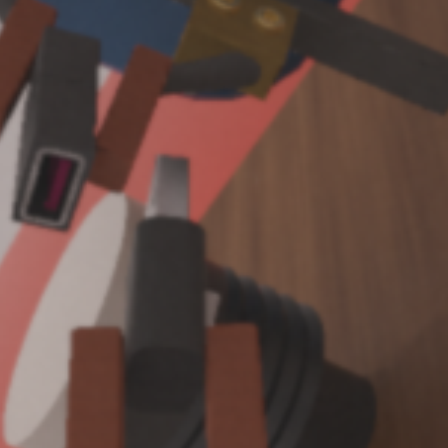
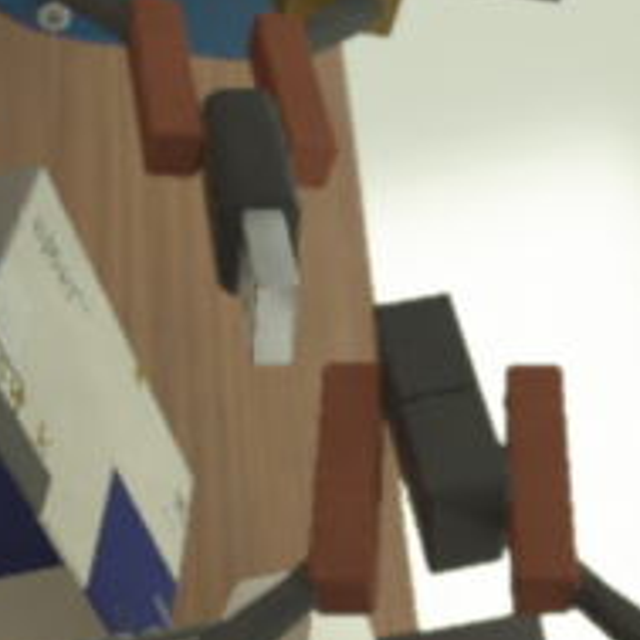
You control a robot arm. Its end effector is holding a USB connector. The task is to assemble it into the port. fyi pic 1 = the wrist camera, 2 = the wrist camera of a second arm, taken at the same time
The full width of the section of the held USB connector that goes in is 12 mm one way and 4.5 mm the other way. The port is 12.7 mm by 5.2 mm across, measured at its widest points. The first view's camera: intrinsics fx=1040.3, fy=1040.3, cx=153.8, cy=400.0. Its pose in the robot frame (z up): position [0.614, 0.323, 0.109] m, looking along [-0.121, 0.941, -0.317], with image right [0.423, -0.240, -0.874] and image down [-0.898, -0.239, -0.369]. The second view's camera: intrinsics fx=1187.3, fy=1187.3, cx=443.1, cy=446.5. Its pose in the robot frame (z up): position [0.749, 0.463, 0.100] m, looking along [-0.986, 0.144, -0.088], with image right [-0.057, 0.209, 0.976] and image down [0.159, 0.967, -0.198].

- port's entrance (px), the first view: [51, 188]
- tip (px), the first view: [166, 185]
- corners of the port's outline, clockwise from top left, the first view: [43, 150], [81, 159], [59, 223], [24, 215]
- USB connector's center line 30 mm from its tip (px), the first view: [162, 365]
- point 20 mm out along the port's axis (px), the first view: [42, 298]
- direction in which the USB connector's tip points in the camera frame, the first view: [0.02, -0.84, 0.54]
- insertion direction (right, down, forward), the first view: [0.00, -0.82, 0.57]
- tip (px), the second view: [274, 326]
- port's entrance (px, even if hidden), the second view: [413, 346]
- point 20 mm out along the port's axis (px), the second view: [377, 223]
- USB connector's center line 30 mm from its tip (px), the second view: [239, 151]
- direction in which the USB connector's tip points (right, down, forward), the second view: [0.22, 0.77, -0.60]
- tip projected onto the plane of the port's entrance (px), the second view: [275, 333]
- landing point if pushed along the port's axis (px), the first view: [166, 181]

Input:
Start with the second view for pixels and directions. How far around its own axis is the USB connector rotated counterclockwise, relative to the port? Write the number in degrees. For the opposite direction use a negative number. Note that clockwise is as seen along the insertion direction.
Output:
+10

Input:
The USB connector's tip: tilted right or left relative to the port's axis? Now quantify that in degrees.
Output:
0°

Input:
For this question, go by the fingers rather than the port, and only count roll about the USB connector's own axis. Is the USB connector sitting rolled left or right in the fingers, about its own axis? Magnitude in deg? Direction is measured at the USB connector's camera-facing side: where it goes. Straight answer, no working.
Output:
left, 8°

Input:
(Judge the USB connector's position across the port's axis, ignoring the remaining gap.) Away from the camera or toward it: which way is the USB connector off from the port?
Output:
toward

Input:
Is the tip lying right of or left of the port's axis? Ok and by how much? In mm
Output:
left, 14.2 mm

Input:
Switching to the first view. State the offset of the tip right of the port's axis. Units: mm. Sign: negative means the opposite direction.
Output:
+15.9

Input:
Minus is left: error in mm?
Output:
15.9 mm

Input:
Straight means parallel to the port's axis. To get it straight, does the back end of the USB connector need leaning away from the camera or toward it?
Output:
Toward the camera

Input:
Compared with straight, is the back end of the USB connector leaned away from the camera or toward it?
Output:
Away from the camera
